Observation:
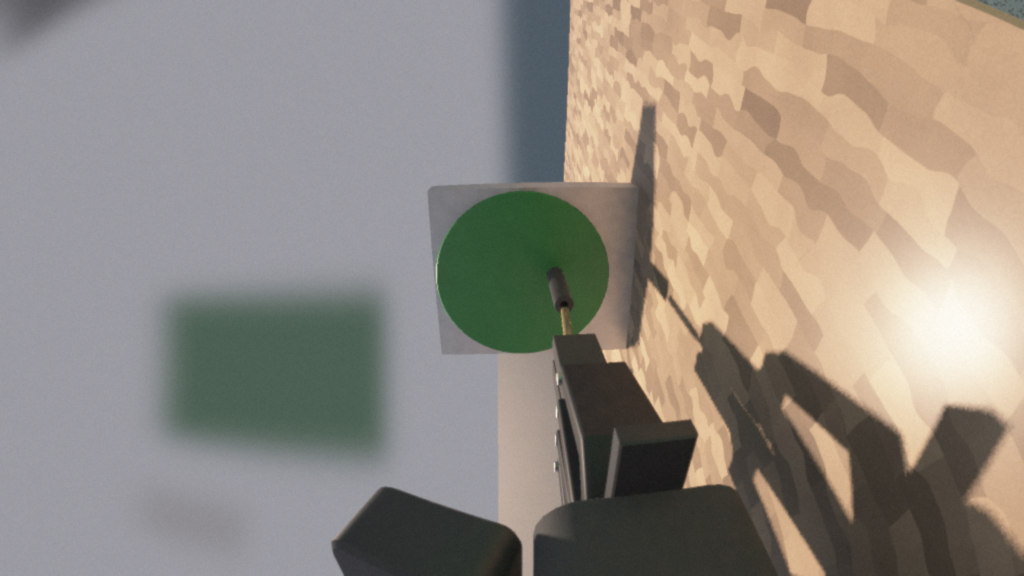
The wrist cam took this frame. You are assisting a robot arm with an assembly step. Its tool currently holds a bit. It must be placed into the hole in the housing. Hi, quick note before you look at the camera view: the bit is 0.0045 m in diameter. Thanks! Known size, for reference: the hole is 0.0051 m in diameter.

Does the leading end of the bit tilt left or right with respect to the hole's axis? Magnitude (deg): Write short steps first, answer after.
Leading end at [564, 310]
20 mm back along its center line: [567, 328]
If it were straight, that would be at [569, 326]
The difference has a component of 2.7 px left
At about 1.91 px/mm, that's 2.7 / 1.91 = 1.4 mm
Its back end leans asin(1.4 / 20) = 4° that way, so its leading end points right
Answer: Right, 4°
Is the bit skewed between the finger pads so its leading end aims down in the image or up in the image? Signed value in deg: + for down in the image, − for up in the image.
-3
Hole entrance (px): [564, 305]
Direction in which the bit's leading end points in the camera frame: [0.06, -0.44, 0.89]
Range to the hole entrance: 25.7 cm
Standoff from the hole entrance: 3.1 mm
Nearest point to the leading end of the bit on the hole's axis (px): [564, 307]
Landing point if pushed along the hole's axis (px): [564, 307]
